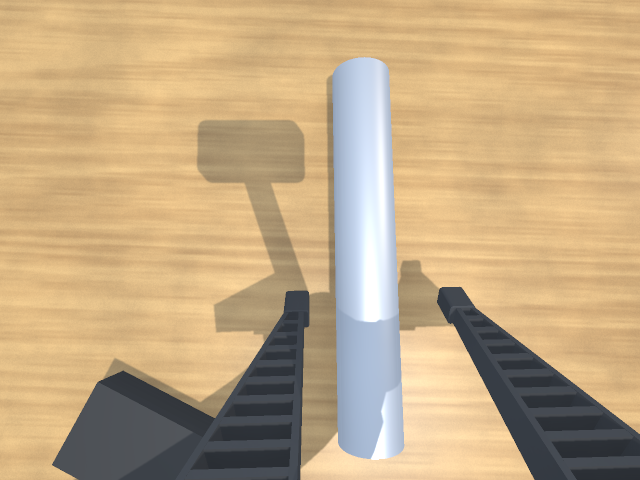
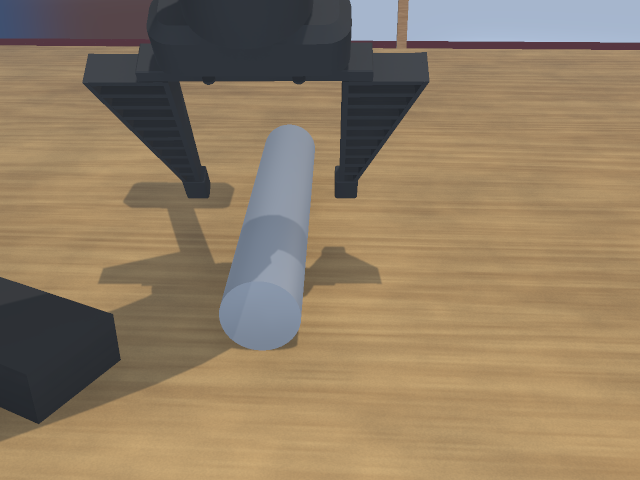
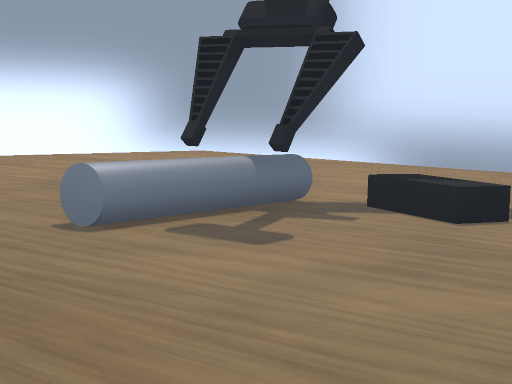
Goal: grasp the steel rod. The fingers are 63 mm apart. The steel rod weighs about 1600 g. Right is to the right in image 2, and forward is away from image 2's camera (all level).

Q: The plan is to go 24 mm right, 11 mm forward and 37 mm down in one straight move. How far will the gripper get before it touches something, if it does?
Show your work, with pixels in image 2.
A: Path of the gripper's tip: (272, 190) to (319, 245)
Height above the table: 43 mm to 5 mm
After 28 mm, a finger hits the steel rod at (242, 230).
Answer: About 28 mm
